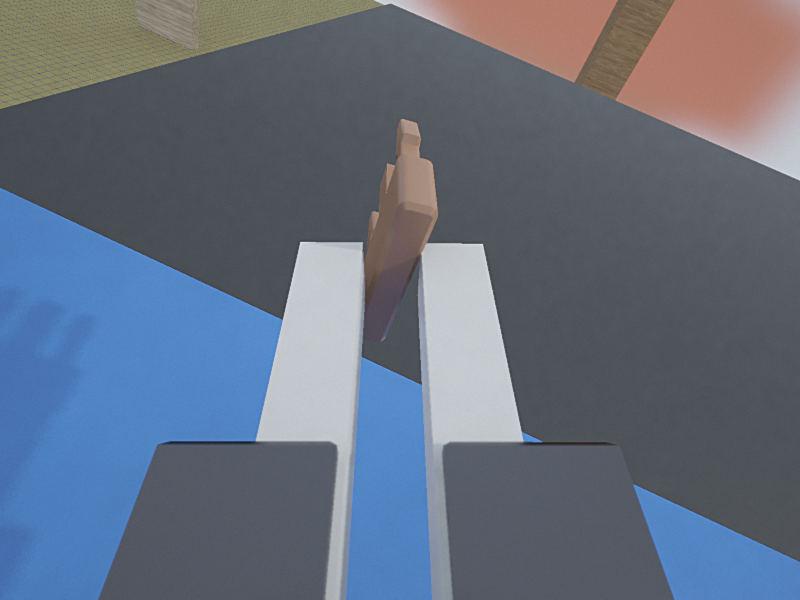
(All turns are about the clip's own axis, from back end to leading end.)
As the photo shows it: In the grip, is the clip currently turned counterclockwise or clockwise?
clockwise
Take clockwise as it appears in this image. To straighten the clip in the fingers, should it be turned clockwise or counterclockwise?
counterclockwise
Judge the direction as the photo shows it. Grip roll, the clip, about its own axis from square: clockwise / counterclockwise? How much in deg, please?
clockwise, 16°
